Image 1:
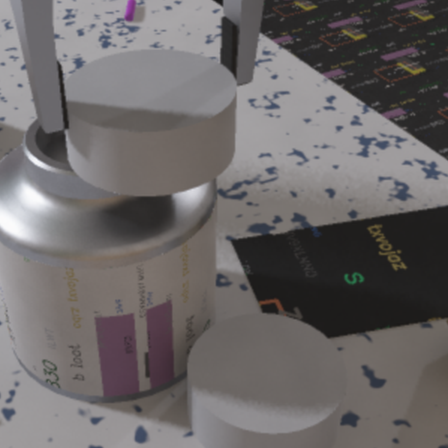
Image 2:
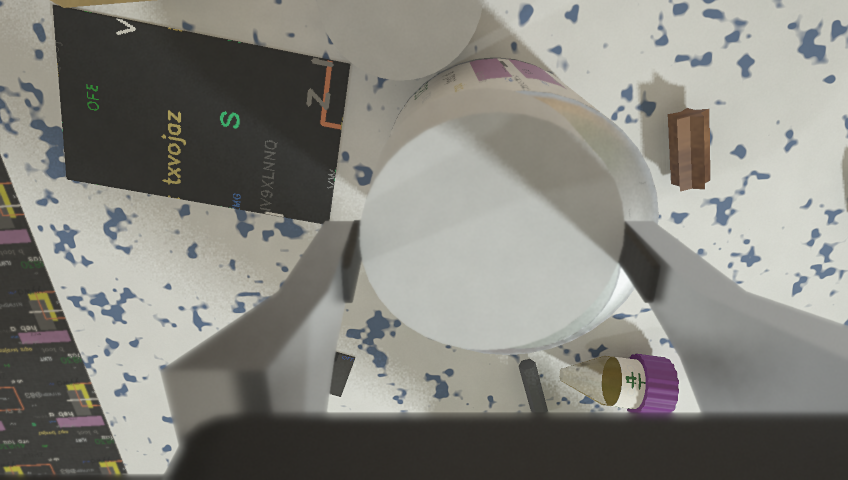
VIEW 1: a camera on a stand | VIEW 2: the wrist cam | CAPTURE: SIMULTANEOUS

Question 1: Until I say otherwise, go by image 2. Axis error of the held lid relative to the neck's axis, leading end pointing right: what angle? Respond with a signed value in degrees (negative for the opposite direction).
0.8
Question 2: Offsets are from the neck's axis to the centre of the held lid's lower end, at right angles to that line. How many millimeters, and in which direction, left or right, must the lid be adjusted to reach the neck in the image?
5.5 mm, right
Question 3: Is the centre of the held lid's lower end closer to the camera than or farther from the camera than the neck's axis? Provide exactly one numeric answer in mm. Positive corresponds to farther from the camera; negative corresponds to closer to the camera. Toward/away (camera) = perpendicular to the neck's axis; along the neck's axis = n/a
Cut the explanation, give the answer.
-24.1
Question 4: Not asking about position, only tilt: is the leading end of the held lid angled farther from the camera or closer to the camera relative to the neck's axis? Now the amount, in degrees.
Closer, 0.7°
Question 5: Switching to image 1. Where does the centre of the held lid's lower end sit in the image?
(150, 148)
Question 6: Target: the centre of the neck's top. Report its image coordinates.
(94, 132)
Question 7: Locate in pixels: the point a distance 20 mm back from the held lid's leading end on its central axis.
(148, 95)
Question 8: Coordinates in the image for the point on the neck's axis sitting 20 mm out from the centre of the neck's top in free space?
(89, 81)
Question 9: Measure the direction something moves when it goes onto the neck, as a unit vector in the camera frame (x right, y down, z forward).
[0.07, 0.79, 0.61]
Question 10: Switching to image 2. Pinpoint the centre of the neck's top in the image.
(526, 273)
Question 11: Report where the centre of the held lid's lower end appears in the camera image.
(482, 201)
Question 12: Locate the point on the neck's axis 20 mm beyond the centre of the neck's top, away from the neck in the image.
(540, 314)
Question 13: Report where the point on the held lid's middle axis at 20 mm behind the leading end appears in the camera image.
(489, 237)
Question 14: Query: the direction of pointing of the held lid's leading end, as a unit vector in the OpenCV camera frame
[0.01, -0.44, 0.90]
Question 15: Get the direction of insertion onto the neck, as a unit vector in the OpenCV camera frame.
[0.00, -0.43, 0.90]
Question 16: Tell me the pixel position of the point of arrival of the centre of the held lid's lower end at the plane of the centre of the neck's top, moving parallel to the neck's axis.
(481, 199)
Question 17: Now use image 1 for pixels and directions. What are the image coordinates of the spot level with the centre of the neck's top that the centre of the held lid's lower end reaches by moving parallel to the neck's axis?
(151, 153)
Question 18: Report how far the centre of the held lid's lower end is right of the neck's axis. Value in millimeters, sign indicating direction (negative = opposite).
18.9
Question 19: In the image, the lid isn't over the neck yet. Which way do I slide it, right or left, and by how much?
Left, 18.9 mm
